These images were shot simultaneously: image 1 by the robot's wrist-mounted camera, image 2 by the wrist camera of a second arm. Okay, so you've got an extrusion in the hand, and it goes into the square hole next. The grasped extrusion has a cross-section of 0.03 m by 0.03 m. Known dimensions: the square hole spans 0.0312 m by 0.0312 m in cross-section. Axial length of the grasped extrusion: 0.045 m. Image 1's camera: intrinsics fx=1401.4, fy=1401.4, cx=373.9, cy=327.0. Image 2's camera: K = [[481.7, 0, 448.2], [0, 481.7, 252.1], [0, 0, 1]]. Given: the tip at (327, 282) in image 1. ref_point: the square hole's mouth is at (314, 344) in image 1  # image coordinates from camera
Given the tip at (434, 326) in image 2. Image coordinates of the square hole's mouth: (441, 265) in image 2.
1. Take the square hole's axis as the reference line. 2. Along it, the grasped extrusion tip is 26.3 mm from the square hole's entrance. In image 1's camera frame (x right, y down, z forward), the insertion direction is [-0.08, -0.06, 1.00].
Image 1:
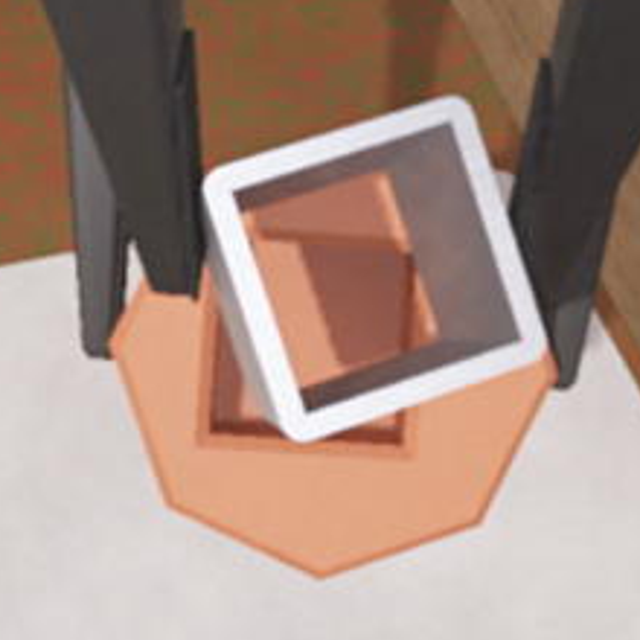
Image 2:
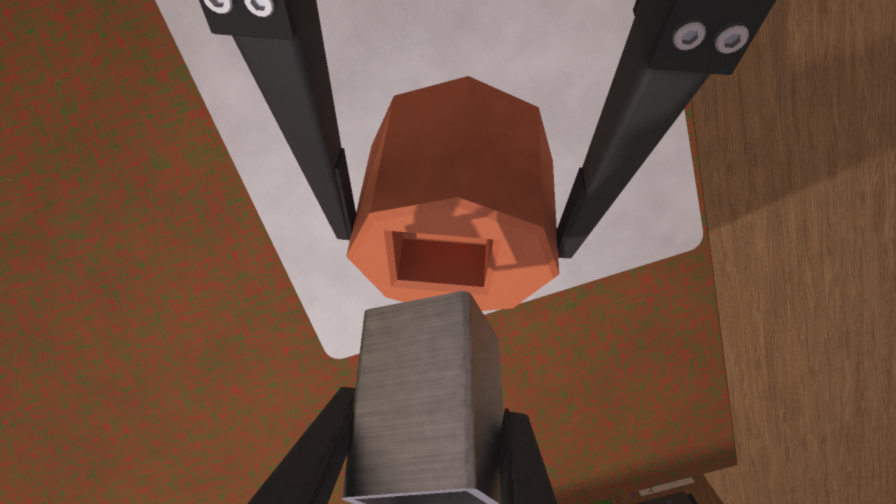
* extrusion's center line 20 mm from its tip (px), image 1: (346, 276)
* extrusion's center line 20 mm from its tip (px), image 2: (433, 396)
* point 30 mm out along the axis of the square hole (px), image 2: (432, 352)
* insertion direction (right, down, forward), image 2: [0.08, -0.84, 0.54]
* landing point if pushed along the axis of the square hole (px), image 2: (442, 248)
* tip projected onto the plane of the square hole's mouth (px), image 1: (319, 278)
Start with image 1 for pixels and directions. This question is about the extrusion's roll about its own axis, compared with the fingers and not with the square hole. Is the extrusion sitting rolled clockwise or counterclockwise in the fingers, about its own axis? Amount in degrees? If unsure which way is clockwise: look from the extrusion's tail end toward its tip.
23° counterclockwise
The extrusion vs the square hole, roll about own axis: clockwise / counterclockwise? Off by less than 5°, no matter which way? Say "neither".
counterclockwise
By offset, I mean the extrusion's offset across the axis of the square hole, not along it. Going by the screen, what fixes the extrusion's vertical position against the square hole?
Bring it lower
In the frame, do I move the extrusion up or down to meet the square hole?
down
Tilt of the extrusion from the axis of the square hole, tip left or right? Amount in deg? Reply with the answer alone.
5° left
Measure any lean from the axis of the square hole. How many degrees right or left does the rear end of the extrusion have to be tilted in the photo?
5° left.
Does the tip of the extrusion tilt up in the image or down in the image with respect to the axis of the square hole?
down
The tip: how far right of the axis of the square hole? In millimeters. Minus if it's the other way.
0.9
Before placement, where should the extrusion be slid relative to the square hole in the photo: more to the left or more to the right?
It should be slid more to the left.
